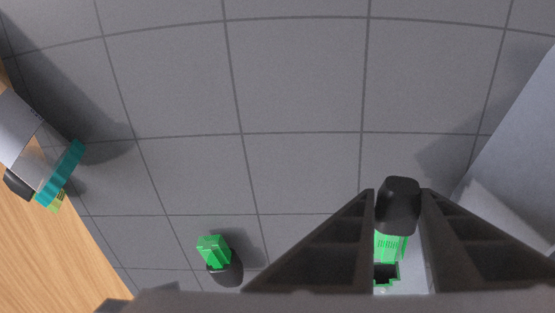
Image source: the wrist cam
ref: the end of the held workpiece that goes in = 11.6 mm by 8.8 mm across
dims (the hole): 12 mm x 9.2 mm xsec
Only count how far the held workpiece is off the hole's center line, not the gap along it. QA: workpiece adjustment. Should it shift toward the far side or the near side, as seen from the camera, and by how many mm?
Near side, 5.7 mm

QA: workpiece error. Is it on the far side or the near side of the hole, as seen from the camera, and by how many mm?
Far side, 5.7 mm

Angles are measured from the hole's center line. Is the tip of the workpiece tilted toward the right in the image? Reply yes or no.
no

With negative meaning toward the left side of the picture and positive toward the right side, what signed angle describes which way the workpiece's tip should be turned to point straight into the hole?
+7°

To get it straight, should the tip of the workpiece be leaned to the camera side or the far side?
Lean it 12° to the far side.

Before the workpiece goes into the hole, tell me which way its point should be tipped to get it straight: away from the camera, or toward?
Away

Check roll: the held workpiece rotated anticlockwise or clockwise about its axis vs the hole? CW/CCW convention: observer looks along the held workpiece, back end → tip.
clockwise

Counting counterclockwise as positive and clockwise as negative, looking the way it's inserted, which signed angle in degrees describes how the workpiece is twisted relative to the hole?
-4°

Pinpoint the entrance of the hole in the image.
[381, 271]

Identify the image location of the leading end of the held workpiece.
[387, 254]

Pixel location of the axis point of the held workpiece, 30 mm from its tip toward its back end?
[401, 190]

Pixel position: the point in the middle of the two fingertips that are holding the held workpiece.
[397, 201]

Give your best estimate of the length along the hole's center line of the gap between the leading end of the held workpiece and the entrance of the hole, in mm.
4.0 mm
